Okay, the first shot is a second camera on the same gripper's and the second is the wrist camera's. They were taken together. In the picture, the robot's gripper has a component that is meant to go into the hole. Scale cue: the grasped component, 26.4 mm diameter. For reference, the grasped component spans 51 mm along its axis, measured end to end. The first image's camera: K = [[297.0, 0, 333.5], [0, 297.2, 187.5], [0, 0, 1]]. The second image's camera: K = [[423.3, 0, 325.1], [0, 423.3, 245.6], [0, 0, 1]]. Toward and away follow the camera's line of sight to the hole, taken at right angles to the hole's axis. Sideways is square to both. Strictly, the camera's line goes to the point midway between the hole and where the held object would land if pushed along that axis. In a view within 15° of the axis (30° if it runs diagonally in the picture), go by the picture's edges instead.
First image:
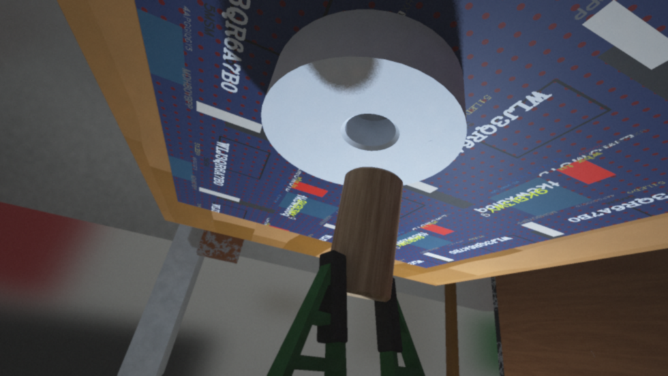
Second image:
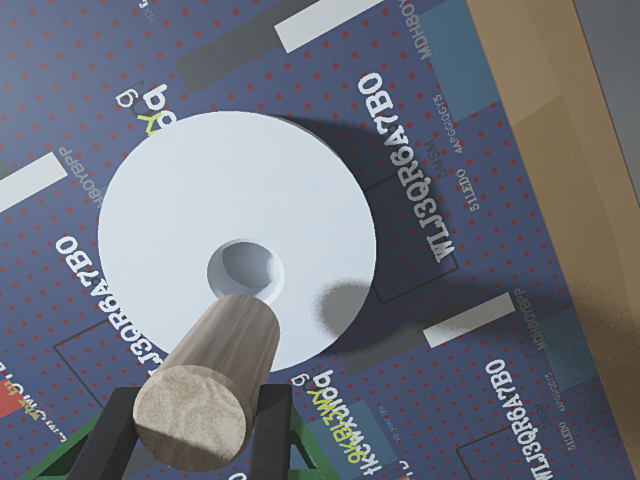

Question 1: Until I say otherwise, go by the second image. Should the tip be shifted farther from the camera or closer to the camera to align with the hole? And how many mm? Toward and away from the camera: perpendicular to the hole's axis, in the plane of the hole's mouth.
Closer, 6.2 mm

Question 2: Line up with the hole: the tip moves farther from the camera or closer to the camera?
Closer

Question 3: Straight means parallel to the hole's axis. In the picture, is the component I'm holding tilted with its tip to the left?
No

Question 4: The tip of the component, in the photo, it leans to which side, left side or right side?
right

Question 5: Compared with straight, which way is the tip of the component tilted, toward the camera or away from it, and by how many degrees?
Away from the camera, 4°

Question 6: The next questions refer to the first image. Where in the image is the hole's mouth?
(369, 133)

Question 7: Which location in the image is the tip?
(373, 178)

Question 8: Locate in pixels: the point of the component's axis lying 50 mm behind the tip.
(356, 293)

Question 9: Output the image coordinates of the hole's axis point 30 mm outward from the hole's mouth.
(363, 183)

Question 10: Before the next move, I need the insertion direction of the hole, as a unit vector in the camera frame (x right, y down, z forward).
[0.15, -0.88, 0.45]

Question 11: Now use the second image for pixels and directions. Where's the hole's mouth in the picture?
(245, 275)

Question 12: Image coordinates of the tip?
(241, 330)

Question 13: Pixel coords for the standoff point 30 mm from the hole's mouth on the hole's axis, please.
(232, 308)

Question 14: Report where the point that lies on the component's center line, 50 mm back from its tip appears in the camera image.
(192, 422)

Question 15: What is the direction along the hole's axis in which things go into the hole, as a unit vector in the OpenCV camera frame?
[-0.03, -0.30, 0.95]

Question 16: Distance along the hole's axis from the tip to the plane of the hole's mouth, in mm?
30.5 mm

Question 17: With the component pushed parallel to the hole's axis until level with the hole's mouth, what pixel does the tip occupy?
(253, 293)

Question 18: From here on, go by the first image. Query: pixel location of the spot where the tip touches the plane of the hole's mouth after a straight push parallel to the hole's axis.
(379, 126)
